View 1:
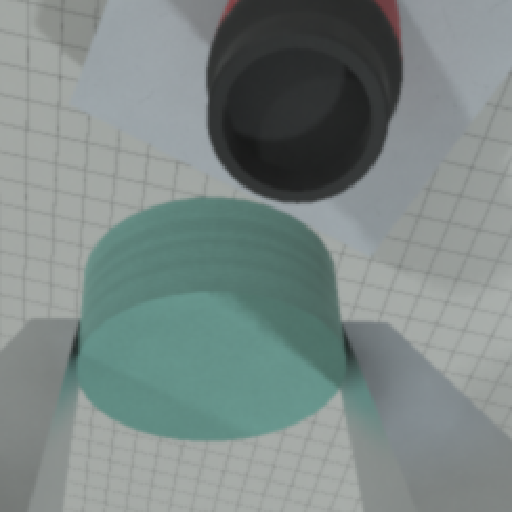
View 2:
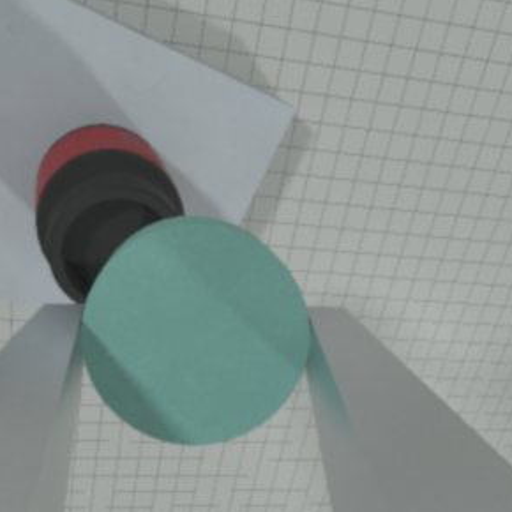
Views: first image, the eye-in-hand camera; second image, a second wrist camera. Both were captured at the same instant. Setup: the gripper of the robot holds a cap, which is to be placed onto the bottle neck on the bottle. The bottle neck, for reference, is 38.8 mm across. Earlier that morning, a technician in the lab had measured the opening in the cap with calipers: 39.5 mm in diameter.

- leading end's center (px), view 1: (209, 286)
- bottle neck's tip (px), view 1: (296, 124)
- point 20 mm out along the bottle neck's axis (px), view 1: (289, 168)
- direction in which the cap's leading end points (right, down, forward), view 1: [-0.02, -0.84, 0.55]
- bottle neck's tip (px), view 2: (119, 254)
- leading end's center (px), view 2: (193, 317)
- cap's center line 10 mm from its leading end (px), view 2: (194, 328)
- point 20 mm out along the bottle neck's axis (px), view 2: (126, 285)
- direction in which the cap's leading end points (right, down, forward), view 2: [-0.03, -0.27, 0.96]
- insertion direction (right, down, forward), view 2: [-0.19, -0.50, 0.84]
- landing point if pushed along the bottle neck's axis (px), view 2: (157, 230)
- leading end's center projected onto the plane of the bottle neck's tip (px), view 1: (243, 148)
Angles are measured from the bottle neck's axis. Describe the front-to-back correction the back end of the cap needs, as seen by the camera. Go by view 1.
Leaning toward the camera
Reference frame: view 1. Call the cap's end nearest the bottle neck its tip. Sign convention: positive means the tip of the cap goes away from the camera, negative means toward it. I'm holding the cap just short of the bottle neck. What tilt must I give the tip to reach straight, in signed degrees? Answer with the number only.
14
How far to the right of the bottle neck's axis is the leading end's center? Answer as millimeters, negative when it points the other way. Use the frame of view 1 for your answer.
-10.0
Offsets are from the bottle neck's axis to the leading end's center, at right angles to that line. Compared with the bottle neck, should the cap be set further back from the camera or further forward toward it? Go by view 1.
Further forward
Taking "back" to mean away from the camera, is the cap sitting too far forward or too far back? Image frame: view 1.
too far back
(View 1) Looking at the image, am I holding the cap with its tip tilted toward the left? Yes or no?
Yes
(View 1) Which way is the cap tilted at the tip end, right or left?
Left
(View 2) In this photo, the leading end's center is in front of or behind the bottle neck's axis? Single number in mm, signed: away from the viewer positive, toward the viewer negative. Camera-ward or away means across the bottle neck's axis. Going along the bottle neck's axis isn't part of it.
-3.3
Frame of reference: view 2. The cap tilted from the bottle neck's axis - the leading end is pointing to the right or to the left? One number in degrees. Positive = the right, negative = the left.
5
